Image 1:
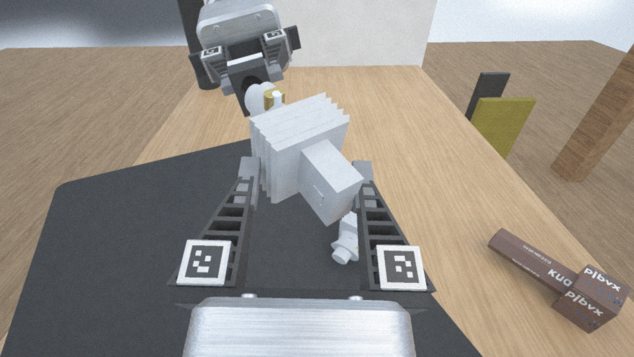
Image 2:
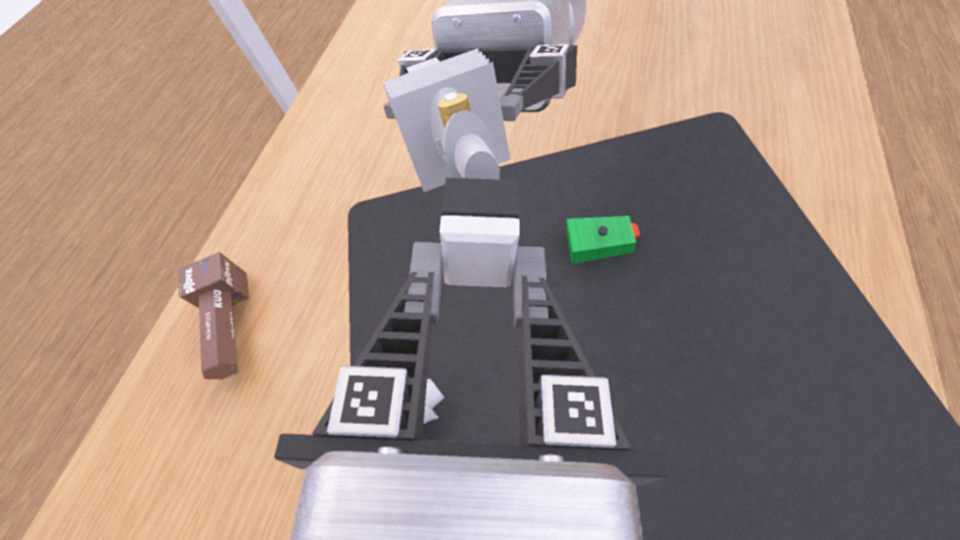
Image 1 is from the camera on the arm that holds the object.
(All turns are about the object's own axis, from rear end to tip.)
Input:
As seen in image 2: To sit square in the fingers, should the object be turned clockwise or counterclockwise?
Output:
Clockwise

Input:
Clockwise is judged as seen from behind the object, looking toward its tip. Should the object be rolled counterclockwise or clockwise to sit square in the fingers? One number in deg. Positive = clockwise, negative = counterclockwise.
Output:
-5
